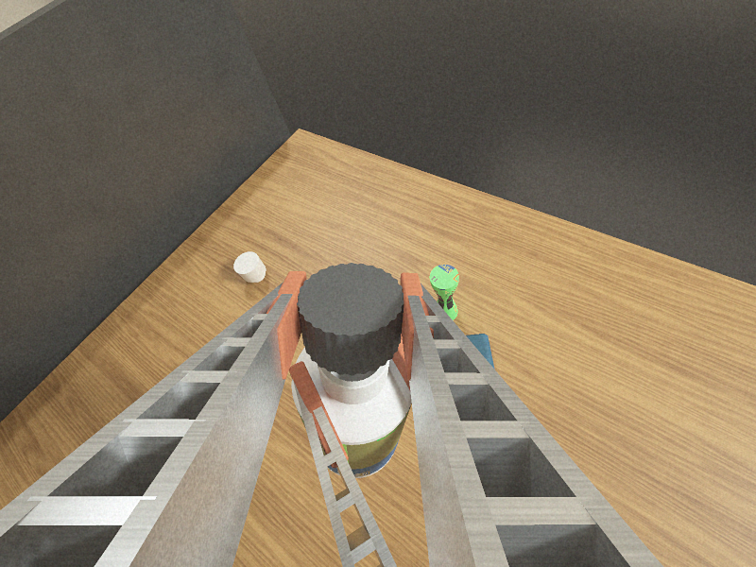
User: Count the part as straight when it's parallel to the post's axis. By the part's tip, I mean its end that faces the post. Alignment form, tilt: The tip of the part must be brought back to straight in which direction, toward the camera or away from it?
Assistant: The tip must be brought back 14° away from the camera.
